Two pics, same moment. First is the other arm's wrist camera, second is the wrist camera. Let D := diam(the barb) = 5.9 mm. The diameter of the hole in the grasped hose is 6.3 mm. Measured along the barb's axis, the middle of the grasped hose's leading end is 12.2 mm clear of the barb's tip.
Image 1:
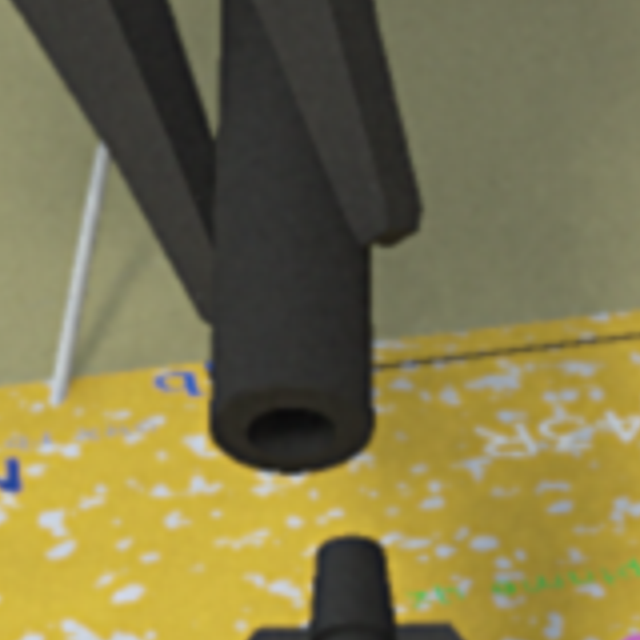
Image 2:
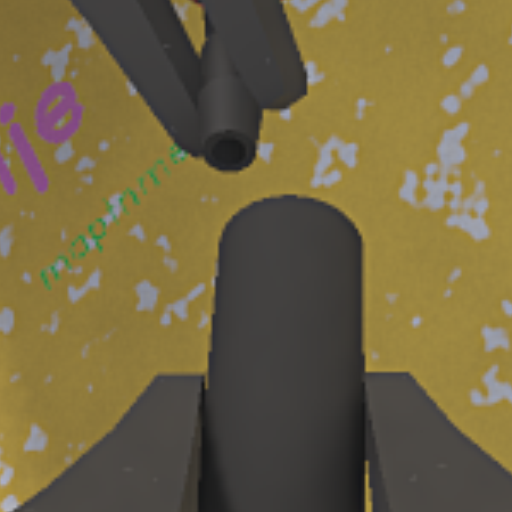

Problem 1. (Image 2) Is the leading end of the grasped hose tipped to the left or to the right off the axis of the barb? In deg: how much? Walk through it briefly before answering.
Leading end at (291, 248)
20 mm back along its center line: (283, 432)
If it were straight, that would be at (292, 435)
The difference has a component of 9.0 px to the left
At about 14.07 px/mm, that's 9.0 / 14.07 = 0.6 mm
Its back end leans asin(0.6 / 20) = 2° that way, so its leading end points to the right
Final answer: Right, 2 degrees
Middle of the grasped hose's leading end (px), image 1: (291, 432)
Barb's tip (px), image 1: (350, 554)
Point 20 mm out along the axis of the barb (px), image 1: (343, 310)
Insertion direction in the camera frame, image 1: [0.01, 0.79, -0.61]
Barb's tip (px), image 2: (229, 151)
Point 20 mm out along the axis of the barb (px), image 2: (223, 315)
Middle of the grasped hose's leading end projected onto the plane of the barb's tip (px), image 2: (290, 152)
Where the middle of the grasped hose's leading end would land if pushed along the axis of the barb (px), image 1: (293, 584)
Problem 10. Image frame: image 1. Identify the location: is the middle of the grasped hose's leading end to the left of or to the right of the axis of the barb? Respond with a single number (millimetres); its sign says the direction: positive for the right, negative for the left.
-3.7
